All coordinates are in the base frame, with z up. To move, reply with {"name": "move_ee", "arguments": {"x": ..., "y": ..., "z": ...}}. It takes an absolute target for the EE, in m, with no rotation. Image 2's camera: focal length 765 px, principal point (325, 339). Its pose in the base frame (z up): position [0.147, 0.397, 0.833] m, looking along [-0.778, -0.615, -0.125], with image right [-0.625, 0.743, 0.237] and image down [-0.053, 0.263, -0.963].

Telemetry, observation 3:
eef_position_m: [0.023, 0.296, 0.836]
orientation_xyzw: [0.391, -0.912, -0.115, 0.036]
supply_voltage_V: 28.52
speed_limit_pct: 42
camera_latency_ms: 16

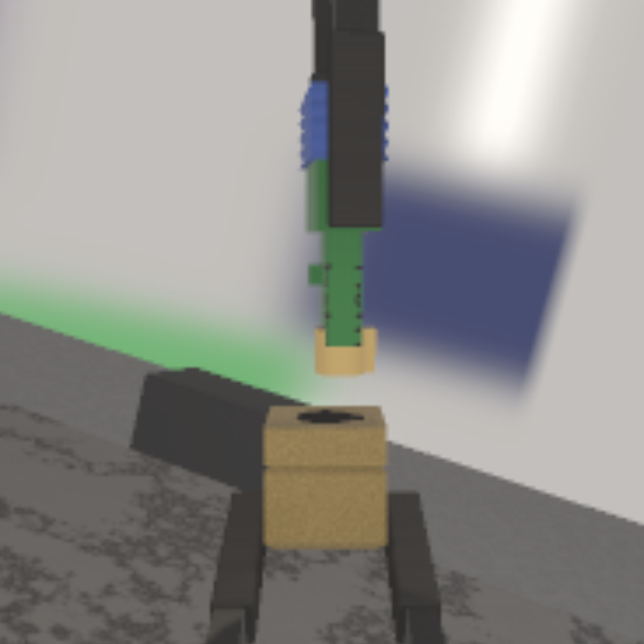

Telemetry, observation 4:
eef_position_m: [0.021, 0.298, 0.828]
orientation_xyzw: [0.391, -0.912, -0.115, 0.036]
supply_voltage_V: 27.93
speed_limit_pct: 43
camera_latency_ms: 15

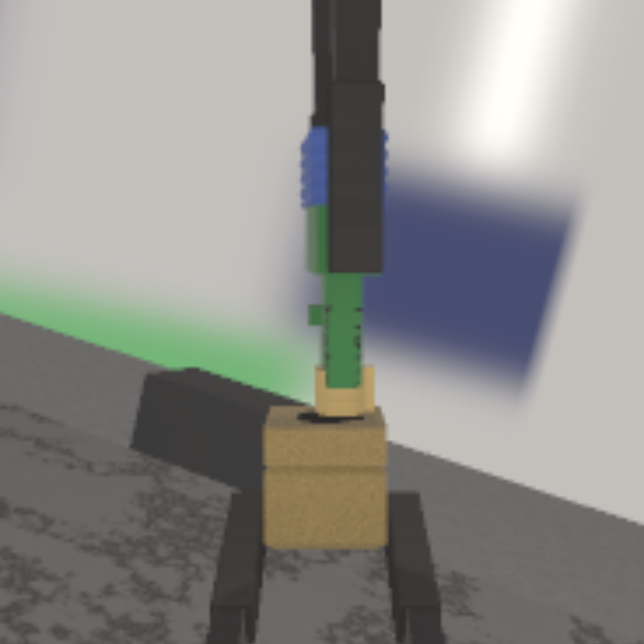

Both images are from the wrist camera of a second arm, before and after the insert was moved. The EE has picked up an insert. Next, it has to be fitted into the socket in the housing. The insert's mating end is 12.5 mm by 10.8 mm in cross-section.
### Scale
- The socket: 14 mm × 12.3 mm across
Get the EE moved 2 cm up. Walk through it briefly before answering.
Now at [0.021, 0.298, 0.828]
Move by [0.000, 0.000, 0.020]
x: 0.021 + 0.000 = 0.021
y: 0.298 + 0.000 = 0.298
z: 0.828 + 0.020 = 0.848
So: {"name": "move_ee", "arguments": {"x": 0.021, "y": 0.298, "z": 0.848}}
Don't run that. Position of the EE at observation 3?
[0.023, 0.296, 0.836]
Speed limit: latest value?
43%
